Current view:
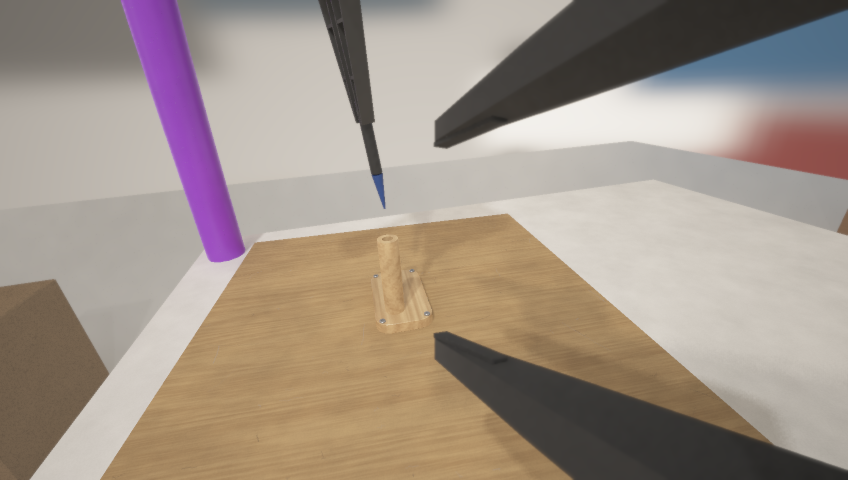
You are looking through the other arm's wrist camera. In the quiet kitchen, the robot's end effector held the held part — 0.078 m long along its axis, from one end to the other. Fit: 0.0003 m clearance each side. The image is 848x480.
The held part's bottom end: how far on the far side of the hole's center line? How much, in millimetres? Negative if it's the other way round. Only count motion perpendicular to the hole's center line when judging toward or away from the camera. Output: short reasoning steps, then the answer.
Lower end at (384, 208), hole at (387, 238)
Gap along the axis ≈ 24.2 mm
Pushed straight in, it lands at (387, 237)
Its miss has a component of 0.9 px further from the camera
Scale that way ≈ 0.52 px/mm
Offset = 0.9 / 0.52 = 1.7 mm
Answer: 1.7
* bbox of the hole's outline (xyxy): [381, 236, 393, 241]
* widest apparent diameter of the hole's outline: 11 px
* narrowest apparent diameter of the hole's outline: 5 px
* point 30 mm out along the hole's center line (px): (383, 201)
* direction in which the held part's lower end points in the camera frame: [0.15, 0.86, 0.48]
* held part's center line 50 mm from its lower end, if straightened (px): (377, 140)
